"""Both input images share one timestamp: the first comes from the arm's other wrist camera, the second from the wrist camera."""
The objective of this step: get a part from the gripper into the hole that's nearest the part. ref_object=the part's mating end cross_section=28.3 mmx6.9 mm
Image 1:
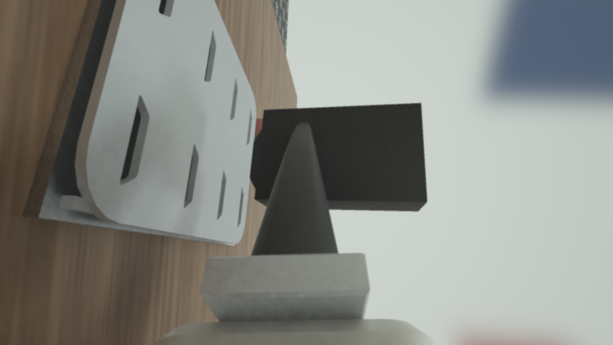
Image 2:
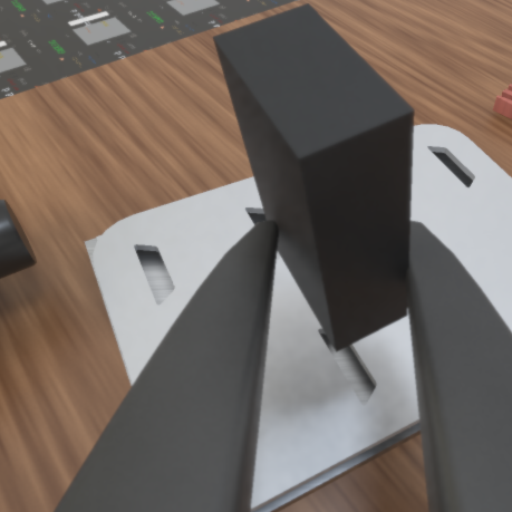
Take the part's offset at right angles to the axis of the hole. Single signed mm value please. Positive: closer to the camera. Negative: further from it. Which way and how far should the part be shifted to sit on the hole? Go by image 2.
6.7
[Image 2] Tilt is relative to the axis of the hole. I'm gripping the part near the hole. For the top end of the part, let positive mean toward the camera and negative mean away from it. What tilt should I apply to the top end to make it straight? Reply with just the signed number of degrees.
-4
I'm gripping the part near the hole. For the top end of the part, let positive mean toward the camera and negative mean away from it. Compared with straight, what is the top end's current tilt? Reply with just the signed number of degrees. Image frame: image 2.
4
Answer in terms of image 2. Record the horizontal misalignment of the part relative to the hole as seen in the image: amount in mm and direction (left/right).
4.8 mm left
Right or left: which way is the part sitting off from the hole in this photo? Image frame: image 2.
left
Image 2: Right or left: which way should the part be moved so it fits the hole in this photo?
right
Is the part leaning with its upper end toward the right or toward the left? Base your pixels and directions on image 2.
Its upper end is leaning toward the left.
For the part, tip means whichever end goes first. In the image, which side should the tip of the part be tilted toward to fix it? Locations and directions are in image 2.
Left
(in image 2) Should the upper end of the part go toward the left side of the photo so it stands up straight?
No
